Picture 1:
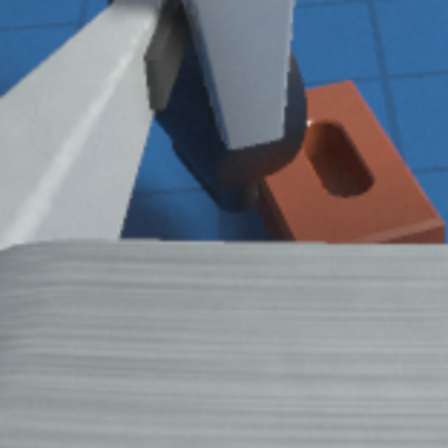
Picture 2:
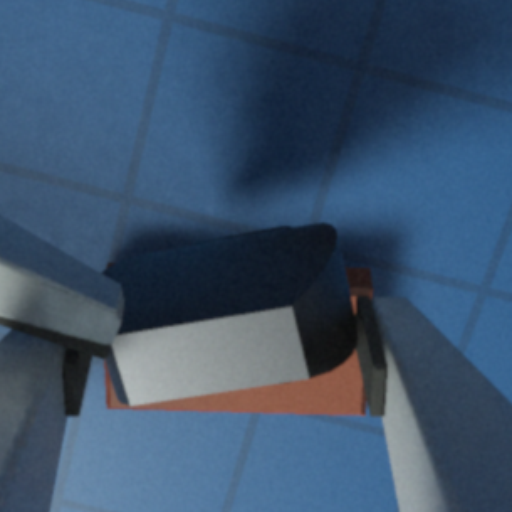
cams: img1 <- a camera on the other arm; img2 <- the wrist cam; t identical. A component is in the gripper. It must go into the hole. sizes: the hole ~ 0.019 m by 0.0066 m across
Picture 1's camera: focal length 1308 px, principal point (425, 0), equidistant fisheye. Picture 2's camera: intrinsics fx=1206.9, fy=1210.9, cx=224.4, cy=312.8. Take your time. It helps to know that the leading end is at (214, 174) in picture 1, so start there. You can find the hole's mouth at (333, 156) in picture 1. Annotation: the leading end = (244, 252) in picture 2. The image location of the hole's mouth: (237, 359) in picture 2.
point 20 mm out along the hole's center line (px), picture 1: (324, 32)
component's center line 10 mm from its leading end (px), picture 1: (208, 117)
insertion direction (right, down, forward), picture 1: [0.02, 0.87, 0.48]
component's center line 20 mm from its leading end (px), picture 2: (222, 315)
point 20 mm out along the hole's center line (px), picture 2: (230, 432)
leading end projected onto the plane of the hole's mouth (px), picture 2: (244, 249)
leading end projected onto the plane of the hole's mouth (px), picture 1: (215, 179)

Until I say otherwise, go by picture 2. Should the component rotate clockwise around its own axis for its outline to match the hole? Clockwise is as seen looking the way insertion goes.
yes

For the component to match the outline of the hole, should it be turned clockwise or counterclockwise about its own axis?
clockwise

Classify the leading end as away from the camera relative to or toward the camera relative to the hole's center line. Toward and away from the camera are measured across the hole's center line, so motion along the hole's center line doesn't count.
toward

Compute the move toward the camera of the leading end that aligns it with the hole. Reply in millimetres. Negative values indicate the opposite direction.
-16.7

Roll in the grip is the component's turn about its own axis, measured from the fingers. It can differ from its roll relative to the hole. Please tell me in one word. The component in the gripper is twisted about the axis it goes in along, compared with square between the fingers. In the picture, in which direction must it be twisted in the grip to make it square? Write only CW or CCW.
CW

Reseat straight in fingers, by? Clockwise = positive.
+14°

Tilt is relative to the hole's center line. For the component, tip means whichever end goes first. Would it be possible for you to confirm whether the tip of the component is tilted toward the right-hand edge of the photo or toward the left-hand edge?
It is tilted toward the right-hand edge.

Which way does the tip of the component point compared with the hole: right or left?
Right

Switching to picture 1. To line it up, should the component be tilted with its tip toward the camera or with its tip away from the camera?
Tilt it 5° with its tip toward the camera.

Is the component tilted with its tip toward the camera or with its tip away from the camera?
It's tilted 5° with its tip away from the camera.
